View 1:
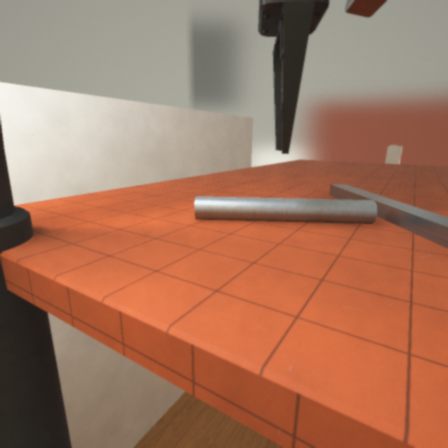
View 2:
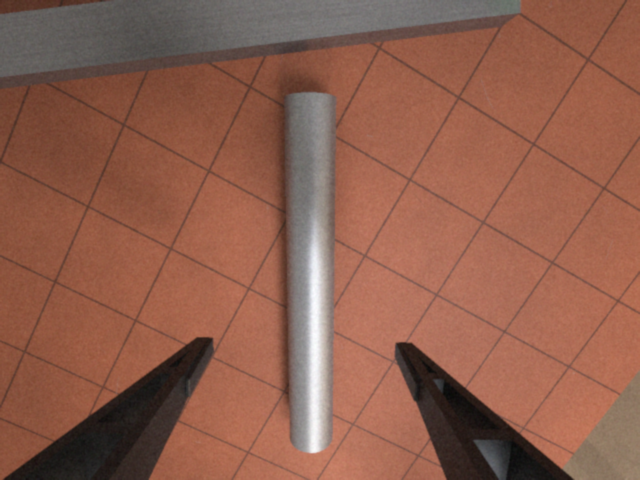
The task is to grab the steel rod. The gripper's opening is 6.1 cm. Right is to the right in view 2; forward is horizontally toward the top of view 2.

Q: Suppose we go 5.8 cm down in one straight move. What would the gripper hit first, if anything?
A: Nothing
